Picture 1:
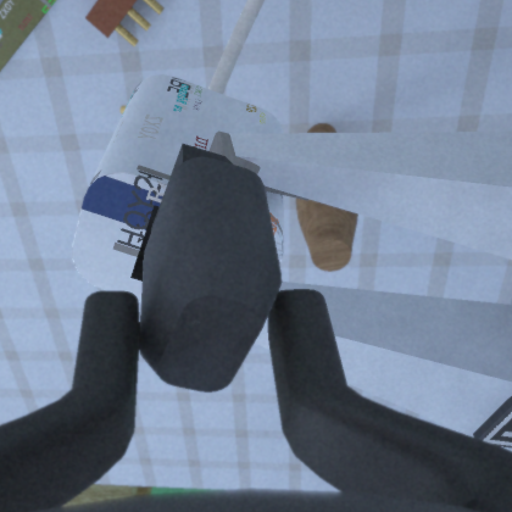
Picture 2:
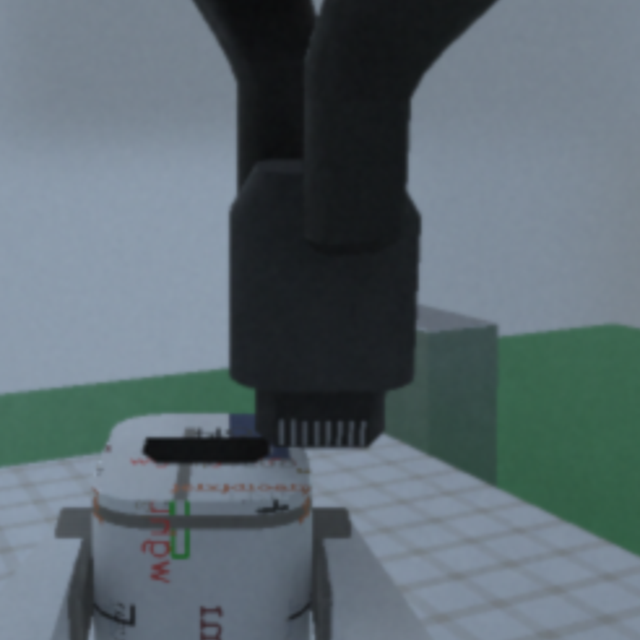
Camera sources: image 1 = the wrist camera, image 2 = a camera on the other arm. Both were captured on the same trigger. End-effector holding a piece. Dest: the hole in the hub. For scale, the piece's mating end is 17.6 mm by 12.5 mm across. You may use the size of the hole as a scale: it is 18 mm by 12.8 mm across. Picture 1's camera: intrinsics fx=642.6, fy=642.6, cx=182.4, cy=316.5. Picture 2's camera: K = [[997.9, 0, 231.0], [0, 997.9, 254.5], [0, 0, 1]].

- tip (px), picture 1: [200, 196]
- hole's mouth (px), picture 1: [173, 253]
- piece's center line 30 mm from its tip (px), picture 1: [206, 313]
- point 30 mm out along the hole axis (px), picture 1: [148, 362]
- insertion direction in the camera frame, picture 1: [0.12, -0.65, 0.75]
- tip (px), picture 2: [318, 429]
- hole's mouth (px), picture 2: [206, 450]
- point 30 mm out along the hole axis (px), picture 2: [206, 234]
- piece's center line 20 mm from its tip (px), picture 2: [321, 289]
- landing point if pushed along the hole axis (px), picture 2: [318, 451]
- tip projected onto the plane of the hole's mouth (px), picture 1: [202, 188]
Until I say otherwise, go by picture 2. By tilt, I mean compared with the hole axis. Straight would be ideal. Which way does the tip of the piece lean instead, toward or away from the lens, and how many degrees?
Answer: Away from the lens, 8°
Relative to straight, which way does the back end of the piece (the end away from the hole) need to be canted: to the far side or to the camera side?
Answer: Far side
